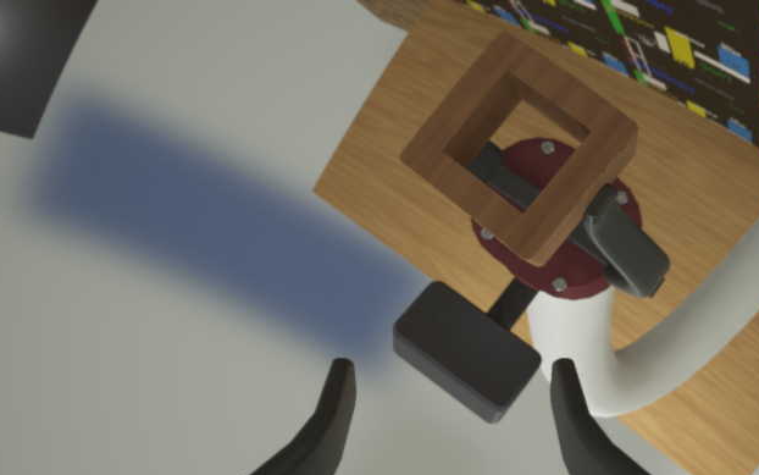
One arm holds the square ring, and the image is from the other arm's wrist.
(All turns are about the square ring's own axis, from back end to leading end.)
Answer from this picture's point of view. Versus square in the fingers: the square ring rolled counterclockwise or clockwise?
clockwise

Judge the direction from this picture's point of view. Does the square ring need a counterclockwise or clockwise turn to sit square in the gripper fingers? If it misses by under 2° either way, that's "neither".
counterclockwise
